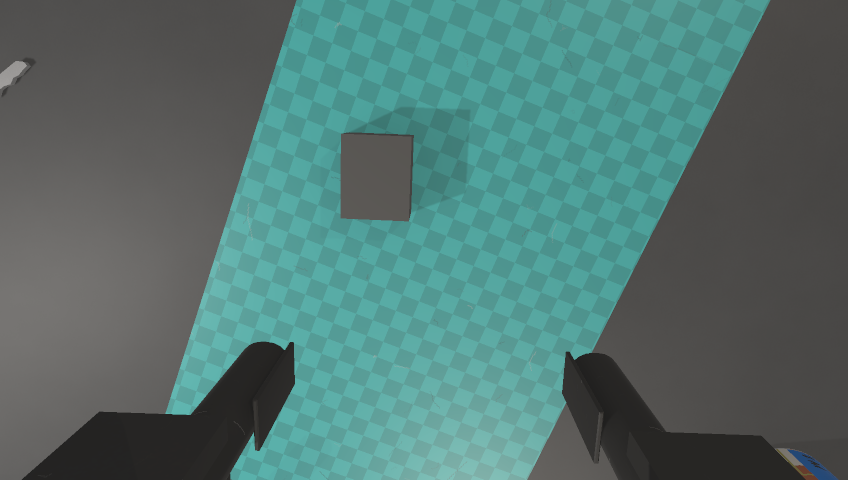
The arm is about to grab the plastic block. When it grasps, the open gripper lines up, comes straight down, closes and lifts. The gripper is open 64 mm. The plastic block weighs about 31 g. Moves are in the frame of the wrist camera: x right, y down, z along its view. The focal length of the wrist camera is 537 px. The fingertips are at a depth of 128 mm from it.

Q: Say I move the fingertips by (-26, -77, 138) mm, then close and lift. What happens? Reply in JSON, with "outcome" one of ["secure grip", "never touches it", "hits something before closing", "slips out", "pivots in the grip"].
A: {"outcome": "secure grip"}
